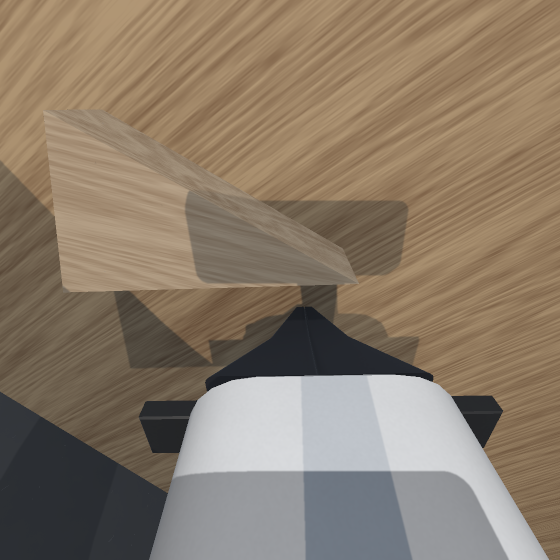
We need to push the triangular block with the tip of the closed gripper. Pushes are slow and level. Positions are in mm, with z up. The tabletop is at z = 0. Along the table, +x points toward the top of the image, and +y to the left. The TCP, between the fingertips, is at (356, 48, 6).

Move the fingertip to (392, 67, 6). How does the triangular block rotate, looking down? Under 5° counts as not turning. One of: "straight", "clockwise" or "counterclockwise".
counterclockwise

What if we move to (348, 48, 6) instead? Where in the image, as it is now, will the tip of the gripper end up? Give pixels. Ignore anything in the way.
(303, 325)

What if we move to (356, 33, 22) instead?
(343, 335)
